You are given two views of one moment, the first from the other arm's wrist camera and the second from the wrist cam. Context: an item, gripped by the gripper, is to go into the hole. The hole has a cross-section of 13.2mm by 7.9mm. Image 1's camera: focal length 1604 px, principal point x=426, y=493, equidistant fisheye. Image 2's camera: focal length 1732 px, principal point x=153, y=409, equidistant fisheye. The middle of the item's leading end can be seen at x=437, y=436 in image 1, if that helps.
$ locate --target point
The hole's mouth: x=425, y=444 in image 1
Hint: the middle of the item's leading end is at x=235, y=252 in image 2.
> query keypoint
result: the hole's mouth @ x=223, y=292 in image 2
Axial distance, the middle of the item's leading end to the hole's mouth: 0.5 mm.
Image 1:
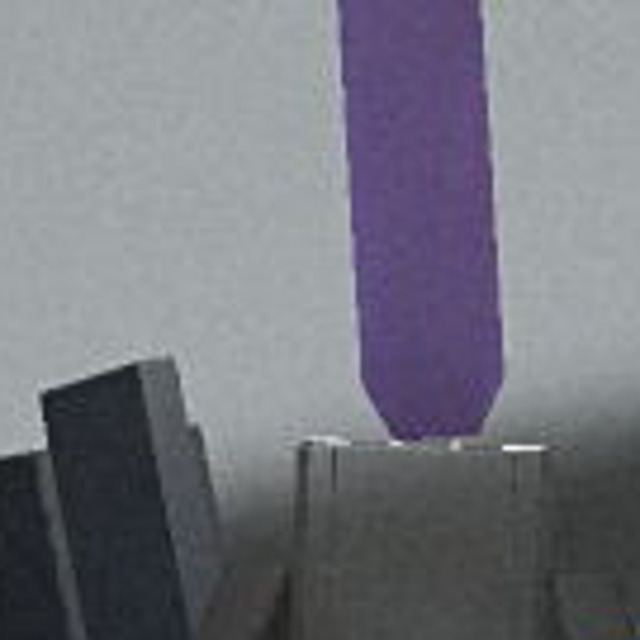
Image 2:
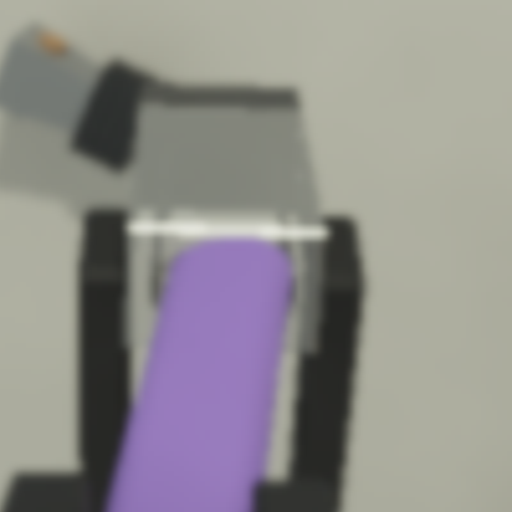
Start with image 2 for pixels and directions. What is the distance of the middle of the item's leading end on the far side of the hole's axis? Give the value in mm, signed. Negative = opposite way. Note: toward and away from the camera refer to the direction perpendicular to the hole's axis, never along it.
-4
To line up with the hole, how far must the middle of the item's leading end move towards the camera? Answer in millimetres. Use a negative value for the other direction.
-4
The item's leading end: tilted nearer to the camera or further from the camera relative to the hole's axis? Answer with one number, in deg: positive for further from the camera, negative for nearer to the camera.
-4
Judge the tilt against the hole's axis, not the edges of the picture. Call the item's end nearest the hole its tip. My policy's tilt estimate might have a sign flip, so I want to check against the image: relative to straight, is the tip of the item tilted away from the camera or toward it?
The tip is tilted toward the camera.
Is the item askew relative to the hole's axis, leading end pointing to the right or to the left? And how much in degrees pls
6° right
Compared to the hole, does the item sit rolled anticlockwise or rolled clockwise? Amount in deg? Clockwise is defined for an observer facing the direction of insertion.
8° anticlockwise
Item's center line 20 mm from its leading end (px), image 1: x=420, y=165
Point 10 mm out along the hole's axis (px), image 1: x=431, y=304
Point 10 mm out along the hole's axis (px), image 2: x=225, y=339
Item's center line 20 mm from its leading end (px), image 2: x=212, y=366
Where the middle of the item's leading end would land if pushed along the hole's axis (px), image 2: x=234, y=250
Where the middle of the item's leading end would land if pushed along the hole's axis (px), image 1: x=436, y=443
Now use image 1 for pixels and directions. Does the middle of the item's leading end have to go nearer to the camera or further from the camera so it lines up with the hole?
Nearer
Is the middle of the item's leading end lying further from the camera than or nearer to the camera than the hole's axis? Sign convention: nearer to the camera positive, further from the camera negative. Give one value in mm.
-4
